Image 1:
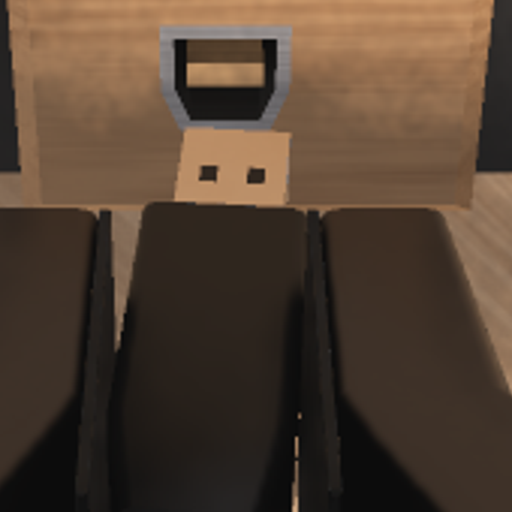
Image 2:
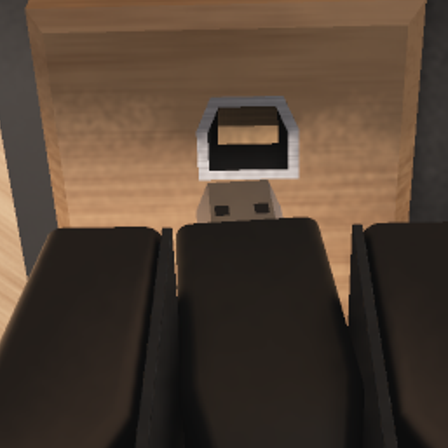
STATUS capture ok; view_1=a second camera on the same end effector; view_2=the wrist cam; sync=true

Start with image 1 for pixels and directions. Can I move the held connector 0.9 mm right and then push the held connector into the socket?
Not yet. That move goes the wrong way. Tilt the held connector's tail end 5° right and 5° closer to the camera, pivoting on its tip. Shift the held connector 0.9 mm left. Then guide it straight in.
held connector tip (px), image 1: (237, 165)
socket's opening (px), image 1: (225, 79)
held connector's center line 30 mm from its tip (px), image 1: (204, 451)
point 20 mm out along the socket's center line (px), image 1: (226, 215)
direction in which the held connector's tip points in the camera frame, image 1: [0.08, -0.68, 0.73]
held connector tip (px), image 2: (238, 214)
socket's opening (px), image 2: (247, 138)
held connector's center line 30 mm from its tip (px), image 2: (269, 426)
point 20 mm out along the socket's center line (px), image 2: (247, 252)
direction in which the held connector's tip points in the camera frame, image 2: [-0.06, -0.47, 0.88]
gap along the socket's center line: 13.6 mm
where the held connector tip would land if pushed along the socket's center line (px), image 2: (239, 141)
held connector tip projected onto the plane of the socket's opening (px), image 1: (235, 77)
